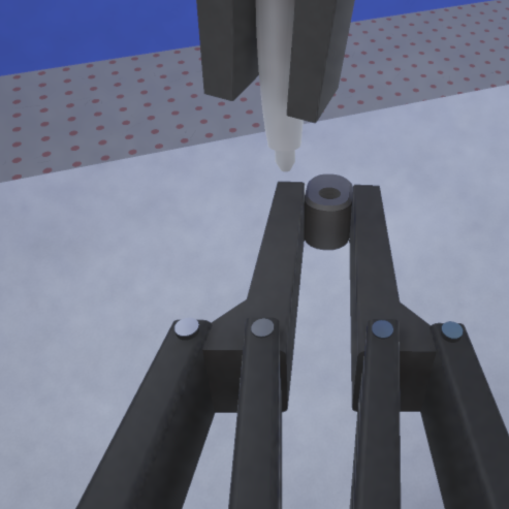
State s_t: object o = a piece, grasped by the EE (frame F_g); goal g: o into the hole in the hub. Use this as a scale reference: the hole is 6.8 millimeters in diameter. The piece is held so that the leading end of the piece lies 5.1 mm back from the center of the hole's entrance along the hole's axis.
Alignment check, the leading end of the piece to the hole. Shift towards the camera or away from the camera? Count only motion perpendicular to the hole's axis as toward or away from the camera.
Towards
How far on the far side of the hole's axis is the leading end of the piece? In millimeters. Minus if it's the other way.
+5
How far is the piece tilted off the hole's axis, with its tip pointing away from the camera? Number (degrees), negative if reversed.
-4
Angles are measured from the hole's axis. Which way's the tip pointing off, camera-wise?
Toward the camera.
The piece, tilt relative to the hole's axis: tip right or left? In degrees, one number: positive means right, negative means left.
+2
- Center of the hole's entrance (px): [329, 193]
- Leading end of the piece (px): [285, 169]
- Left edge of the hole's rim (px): [318, 193]
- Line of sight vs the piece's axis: 64°
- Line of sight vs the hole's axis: 58°
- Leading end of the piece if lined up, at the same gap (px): [330, 178]
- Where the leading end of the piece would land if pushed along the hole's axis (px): [285, 184]
